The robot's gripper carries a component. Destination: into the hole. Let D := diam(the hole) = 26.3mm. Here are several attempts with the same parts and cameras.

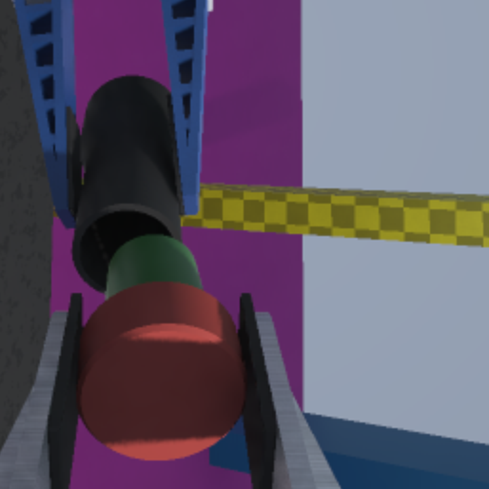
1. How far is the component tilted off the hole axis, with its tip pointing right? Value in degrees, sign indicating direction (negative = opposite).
-3

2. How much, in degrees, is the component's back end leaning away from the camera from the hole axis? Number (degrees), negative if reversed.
0

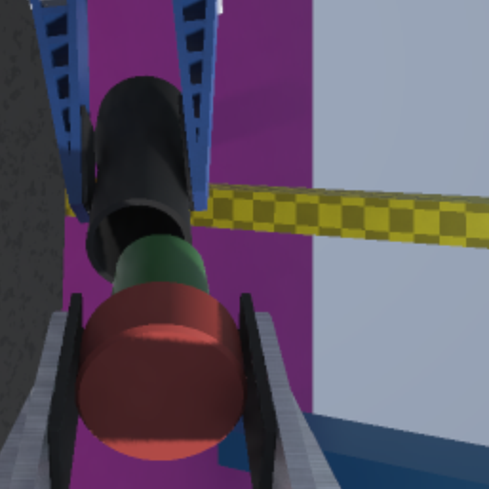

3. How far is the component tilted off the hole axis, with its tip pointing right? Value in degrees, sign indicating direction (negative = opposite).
0

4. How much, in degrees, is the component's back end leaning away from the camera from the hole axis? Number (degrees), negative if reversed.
0
